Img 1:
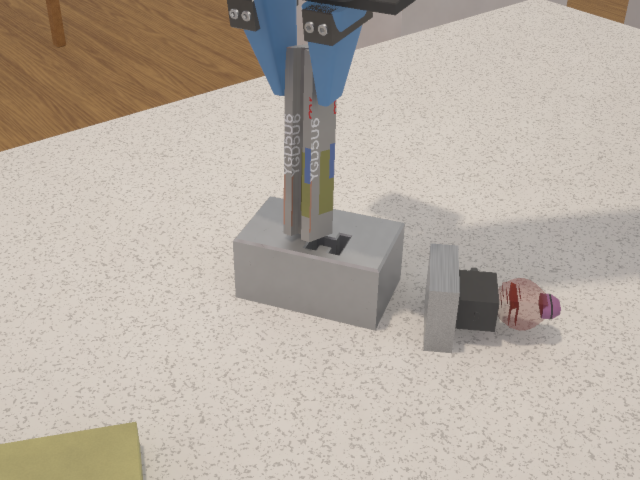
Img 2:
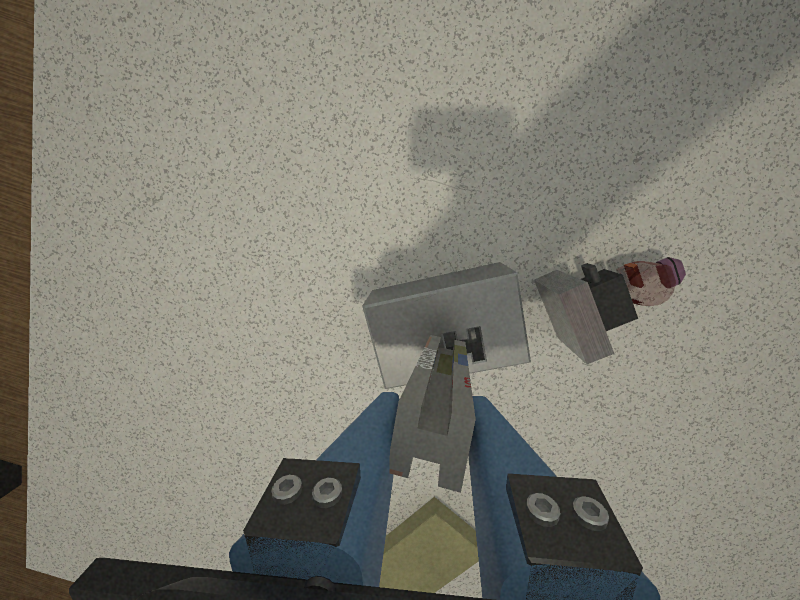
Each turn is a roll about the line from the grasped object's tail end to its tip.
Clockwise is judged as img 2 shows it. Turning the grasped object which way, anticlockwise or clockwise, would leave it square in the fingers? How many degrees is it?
Anticlockwise, 9 degrees
